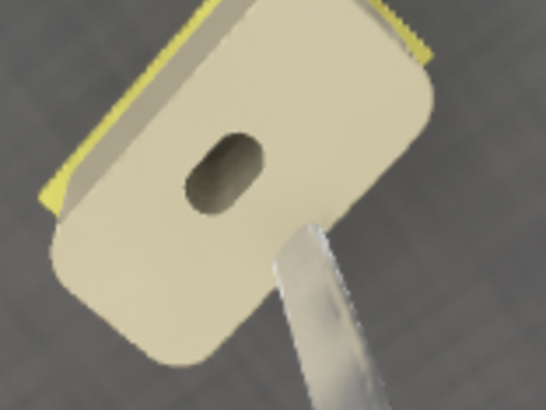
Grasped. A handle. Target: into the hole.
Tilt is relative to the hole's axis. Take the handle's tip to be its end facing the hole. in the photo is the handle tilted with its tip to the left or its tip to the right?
left
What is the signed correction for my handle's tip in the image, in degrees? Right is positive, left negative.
2.2°
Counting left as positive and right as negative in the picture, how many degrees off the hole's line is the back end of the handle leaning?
-2.2°
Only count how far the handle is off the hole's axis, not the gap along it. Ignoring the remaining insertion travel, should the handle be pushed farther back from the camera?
No.
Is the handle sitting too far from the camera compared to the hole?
Yes
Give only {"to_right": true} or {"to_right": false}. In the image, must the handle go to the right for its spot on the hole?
{"to_right": false}
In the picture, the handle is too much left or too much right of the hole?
Too much right
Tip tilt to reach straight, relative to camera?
2.1° away from the camera.
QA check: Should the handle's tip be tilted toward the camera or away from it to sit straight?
The tip should be tilted 2.1° away from the camera.
